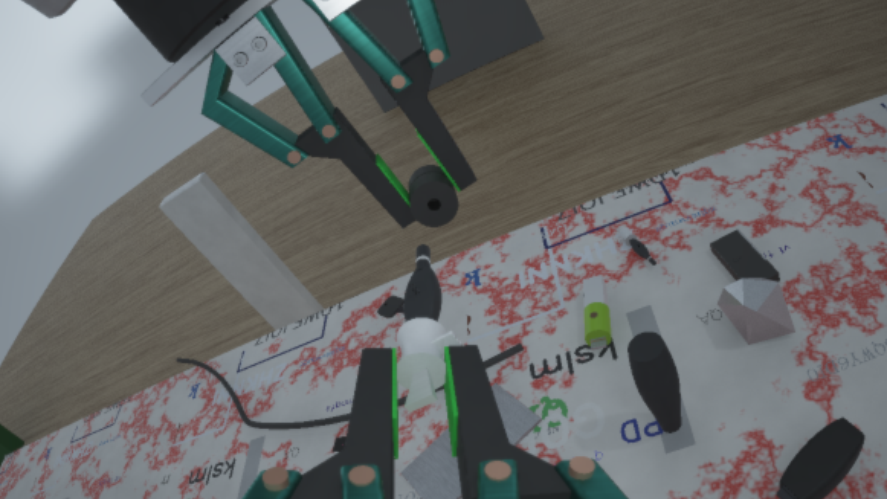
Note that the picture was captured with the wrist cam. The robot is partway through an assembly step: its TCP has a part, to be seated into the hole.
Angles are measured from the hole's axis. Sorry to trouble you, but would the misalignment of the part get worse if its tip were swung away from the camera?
No
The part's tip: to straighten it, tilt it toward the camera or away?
Away, by 8°.
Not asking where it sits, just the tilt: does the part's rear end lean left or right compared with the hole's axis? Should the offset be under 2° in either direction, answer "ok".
Left
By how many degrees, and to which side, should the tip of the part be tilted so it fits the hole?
4° to the left
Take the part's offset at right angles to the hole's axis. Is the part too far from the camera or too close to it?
Too far from the camera, by 5.1 mm.
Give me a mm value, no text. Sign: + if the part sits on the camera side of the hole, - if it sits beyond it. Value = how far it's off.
-5.1
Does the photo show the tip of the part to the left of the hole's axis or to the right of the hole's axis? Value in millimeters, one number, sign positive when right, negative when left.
-5.7
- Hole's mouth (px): [434, 204]
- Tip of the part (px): [423, 249]
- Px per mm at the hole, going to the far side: 2.8
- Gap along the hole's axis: 25.8 mm
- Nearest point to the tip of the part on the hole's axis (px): [439, 231]
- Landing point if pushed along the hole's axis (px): [419, 221]
